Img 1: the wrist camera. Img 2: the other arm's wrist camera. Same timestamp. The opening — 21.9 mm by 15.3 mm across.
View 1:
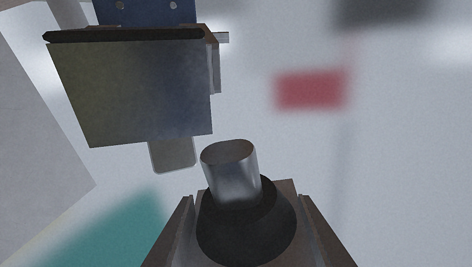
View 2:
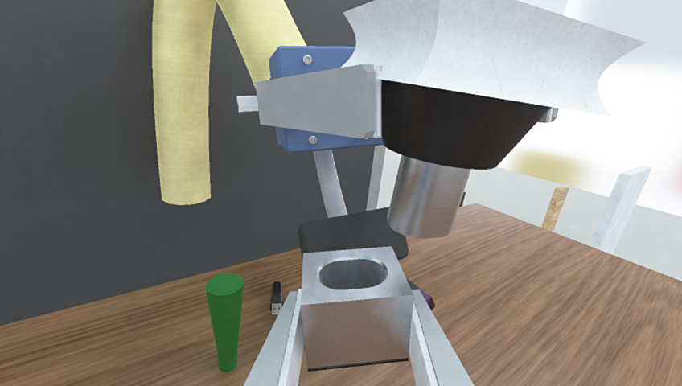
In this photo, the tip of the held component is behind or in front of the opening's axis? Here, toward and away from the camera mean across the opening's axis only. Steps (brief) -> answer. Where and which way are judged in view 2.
Tip at [418, 226], opening at [352, 271]
Gap along the axis ≈ 13.7 mm
Pushed straight in, it lands at [415, 262]
Its miss has a component of 13.6 px away from the viewer
Scale that way ≈ 1.83 px/mm
Offset = 13.6 / 1.83 = 7.4 mm
=> Behind

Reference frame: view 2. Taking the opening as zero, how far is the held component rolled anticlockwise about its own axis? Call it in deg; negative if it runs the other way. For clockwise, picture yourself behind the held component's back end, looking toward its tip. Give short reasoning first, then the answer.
Across its tip, its midline runs from [390, 227] to [443, 225]
Matched to the opening, that would run from [388, 223] to [447, 229]
So it's rolled about 14° anticlockwise
=> 14

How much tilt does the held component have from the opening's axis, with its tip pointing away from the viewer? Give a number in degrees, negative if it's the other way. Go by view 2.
-2

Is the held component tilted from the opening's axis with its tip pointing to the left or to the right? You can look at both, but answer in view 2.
Left

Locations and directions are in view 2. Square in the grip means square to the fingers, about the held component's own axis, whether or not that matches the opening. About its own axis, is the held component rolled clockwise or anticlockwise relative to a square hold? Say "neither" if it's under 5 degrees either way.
neither
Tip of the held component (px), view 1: [226, 150]
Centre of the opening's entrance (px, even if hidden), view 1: [159, 121]
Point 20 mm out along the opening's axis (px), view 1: [169, 169]
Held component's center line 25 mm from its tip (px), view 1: [238, 196]
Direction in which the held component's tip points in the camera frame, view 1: [-0.19, -0.84, -0.52]
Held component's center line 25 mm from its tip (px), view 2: [439, 150]
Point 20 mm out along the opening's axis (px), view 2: [351, 216]
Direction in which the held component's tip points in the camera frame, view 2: [-0.15, 0.92, 0.37]
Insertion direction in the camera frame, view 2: [0.03, 0.92, 0.38]
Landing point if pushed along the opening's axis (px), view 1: [225, 117]

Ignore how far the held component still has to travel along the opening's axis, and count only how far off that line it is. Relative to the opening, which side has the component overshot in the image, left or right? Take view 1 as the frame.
Right

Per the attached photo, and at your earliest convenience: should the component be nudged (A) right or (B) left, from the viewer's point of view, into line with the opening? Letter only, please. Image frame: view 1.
B
